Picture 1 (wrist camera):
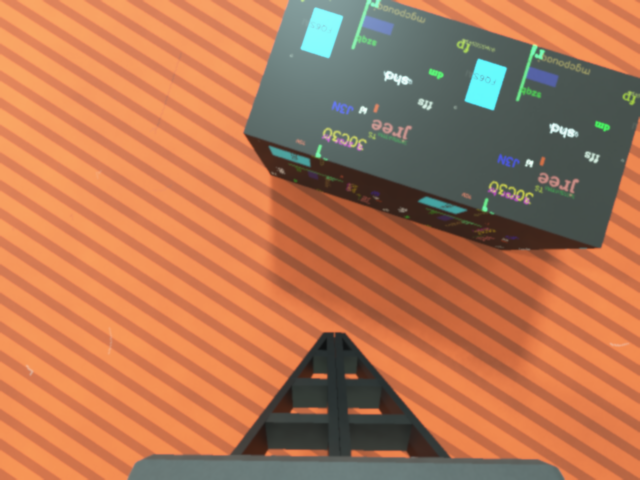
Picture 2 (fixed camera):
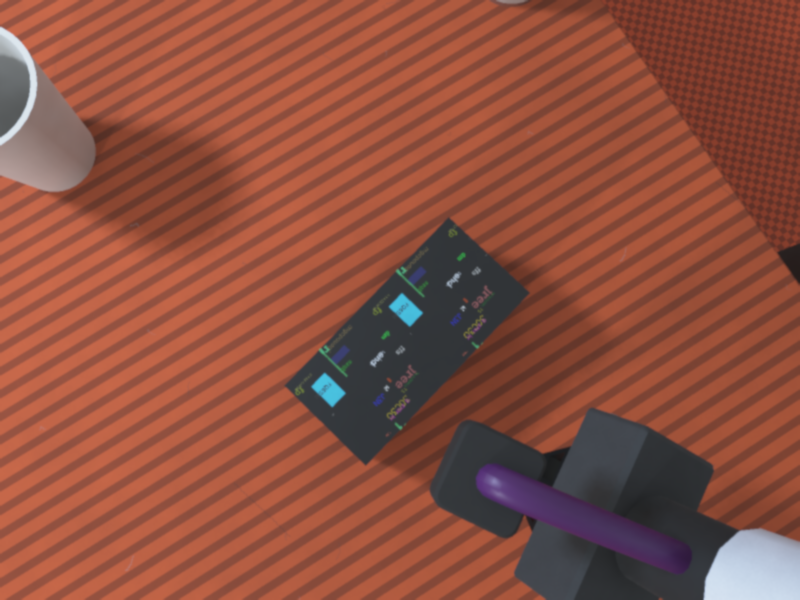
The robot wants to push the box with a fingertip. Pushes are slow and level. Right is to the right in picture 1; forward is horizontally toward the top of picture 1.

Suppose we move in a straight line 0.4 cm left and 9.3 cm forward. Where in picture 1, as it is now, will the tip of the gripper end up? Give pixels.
[324, 136]

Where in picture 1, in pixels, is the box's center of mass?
[420, 138]

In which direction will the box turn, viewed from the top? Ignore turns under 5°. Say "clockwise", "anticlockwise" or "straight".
clockwise
